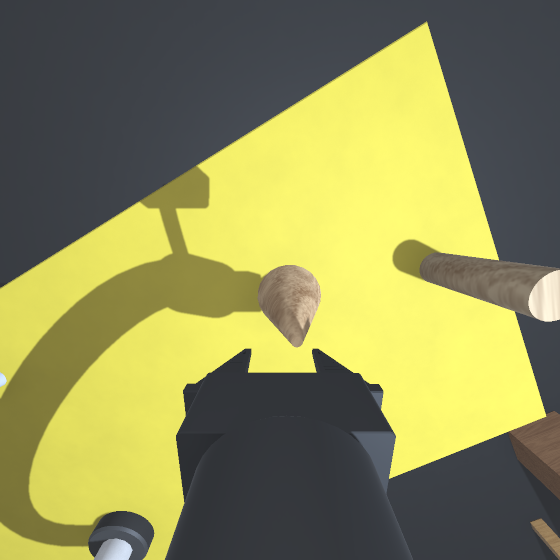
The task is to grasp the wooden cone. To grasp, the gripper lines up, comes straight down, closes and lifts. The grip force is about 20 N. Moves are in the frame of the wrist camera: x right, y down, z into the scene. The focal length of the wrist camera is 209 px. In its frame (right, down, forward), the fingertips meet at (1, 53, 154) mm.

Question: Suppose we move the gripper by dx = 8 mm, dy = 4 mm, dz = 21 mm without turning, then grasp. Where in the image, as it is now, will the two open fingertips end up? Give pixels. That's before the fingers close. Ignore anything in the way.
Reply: (264, 347) and (317, 347)

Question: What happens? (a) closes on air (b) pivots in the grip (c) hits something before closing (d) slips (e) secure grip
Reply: a

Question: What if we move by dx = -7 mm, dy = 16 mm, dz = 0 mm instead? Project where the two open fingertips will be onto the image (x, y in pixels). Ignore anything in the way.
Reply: (242, 371) and (303, 372)

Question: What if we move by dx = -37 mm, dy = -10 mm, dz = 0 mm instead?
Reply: (200, 337) and (261, 337)

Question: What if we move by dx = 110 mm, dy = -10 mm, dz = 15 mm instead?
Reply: (389, 332) and (444, 332)

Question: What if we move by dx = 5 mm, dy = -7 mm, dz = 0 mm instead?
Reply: (258, 340) and (318, 341)

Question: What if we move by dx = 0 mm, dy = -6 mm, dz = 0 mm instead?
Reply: (251, 343) and (312, 343)

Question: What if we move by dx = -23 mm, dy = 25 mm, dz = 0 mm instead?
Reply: (219, 384) and (280, 384)

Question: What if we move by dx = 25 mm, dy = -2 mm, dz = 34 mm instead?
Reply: (283, 335) and (333, 336)
